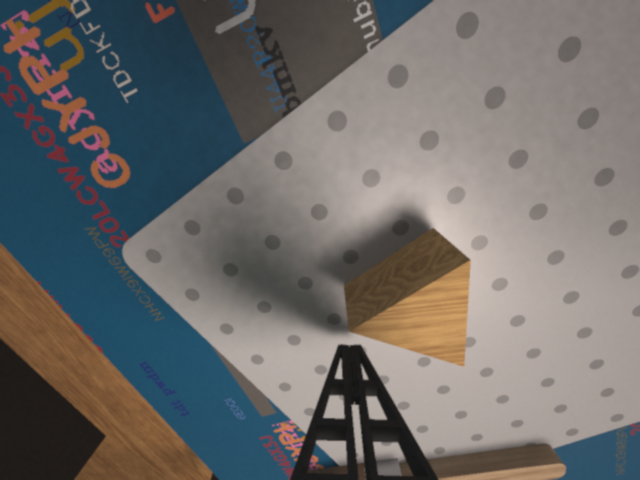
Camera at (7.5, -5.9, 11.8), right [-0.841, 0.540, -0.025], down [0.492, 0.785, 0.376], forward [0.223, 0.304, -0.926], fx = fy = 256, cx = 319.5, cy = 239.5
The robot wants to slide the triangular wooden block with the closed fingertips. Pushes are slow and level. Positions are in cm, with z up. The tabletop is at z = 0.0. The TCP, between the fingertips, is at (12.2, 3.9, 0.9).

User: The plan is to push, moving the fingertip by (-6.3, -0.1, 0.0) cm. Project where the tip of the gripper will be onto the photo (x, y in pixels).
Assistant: (458, 296)

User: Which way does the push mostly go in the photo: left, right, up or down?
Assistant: right

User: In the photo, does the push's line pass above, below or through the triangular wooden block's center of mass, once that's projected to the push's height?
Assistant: Below it

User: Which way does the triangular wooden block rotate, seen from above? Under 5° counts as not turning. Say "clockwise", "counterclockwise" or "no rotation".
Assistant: counterclockwise
